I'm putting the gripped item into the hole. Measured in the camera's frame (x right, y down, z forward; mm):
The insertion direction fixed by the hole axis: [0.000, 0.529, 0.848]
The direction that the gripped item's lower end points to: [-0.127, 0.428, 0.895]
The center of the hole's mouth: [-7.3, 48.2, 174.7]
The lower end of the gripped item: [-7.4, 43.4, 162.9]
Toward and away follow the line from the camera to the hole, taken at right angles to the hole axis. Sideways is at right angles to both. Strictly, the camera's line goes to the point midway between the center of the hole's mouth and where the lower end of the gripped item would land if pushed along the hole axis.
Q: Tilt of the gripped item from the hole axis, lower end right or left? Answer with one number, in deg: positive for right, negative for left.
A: -6
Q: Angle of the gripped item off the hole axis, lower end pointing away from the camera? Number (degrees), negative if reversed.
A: 7
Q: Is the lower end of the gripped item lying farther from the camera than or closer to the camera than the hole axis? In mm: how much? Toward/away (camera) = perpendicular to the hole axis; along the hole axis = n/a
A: 2.1 mm closer
